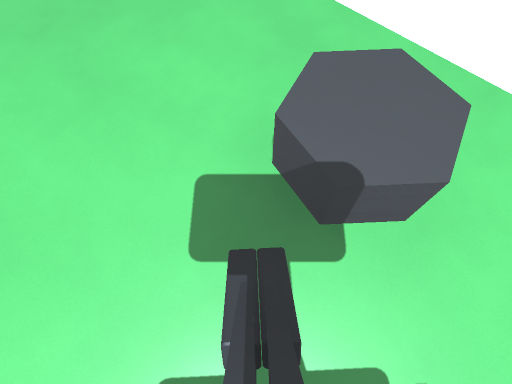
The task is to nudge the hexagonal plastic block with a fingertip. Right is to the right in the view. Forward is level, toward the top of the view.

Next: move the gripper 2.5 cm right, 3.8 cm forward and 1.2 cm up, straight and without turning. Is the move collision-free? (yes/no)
no

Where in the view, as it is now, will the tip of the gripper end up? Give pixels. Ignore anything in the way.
(321, 154)

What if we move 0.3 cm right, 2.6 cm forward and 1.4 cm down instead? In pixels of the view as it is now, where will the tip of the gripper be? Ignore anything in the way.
(264, 209)

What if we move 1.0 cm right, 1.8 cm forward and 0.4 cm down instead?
(283, 217)
